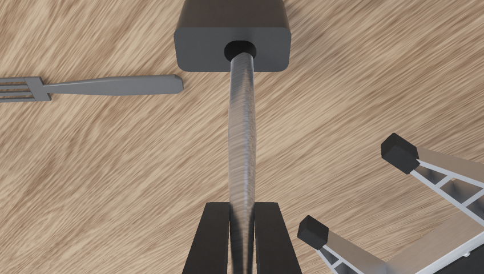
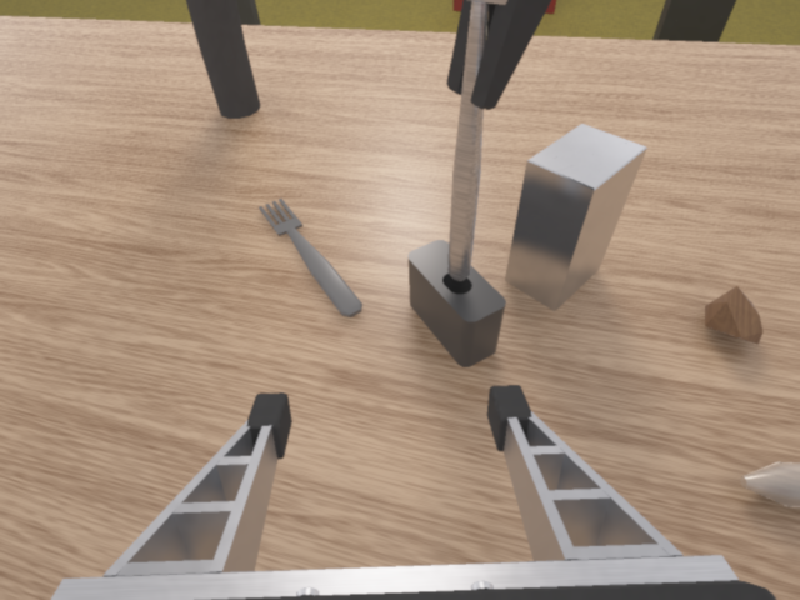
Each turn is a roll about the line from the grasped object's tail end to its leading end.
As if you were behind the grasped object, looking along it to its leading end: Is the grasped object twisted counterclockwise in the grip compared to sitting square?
yes
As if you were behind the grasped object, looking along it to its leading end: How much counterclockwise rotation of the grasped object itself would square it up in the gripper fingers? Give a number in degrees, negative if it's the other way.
-30
